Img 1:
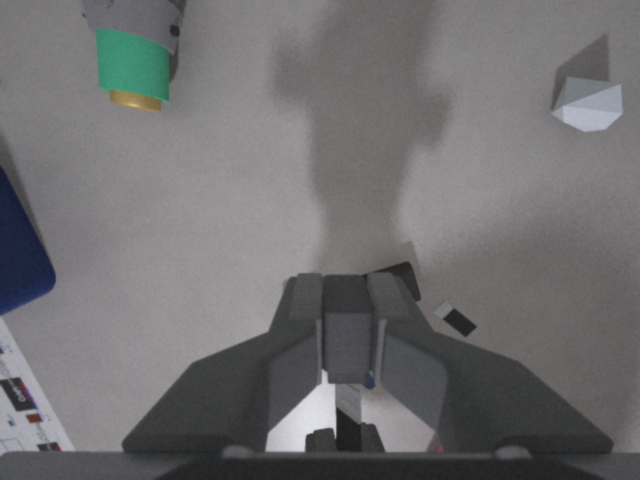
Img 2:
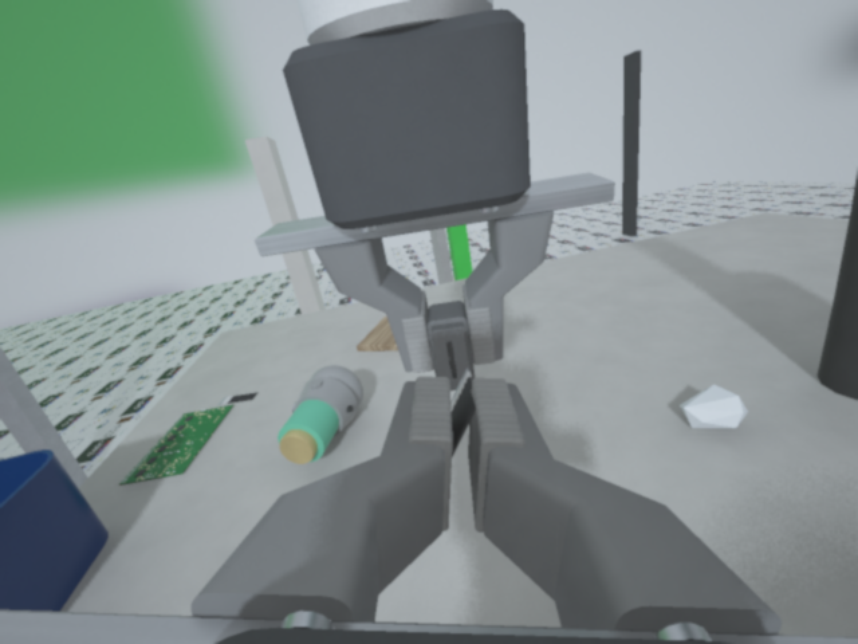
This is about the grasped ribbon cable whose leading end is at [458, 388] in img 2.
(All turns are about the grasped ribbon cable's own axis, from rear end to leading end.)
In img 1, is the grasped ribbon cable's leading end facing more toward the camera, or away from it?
toward
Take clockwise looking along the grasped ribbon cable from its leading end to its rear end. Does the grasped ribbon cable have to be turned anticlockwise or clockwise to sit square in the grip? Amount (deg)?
24° clockwise
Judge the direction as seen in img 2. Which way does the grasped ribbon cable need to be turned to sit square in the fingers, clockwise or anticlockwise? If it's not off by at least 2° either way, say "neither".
anticlockwise
